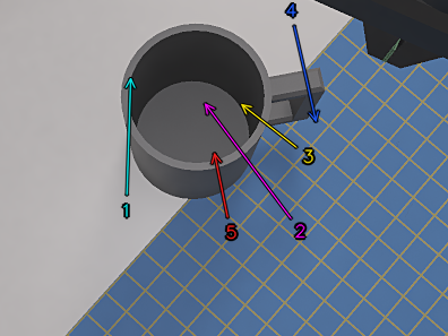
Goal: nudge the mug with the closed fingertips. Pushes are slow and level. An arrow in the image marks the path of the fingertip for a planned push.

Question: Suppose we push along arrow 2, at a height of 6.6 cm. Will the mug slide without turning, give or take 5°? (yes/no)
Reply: yes
